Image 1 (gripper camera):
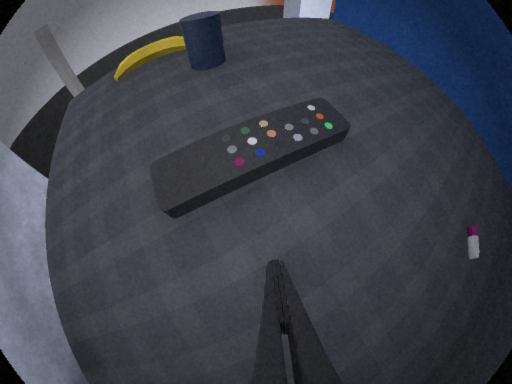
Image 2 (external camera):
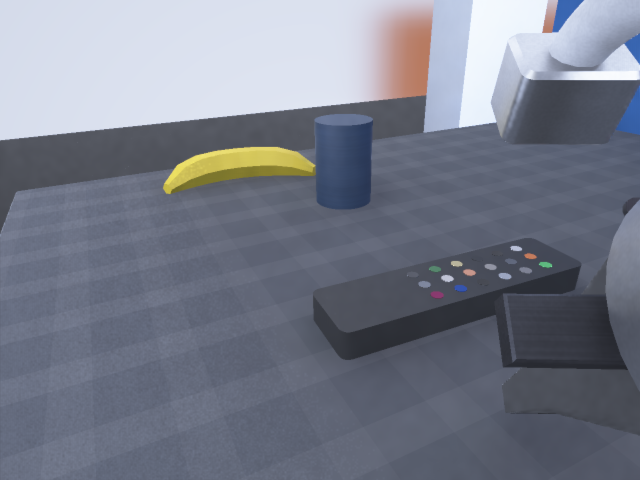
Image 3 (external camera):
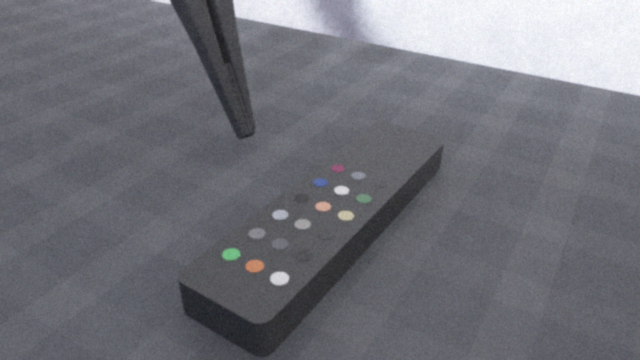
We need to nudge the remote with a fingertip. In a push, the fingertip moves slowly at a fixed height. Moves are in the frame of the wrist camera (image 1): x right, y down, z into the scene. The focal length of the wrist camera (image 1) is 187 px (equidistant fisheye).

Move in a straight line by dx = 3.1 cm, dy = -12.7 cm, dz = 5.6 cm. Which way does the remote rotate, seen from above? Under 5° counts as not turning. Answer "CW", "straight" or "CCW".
CCW
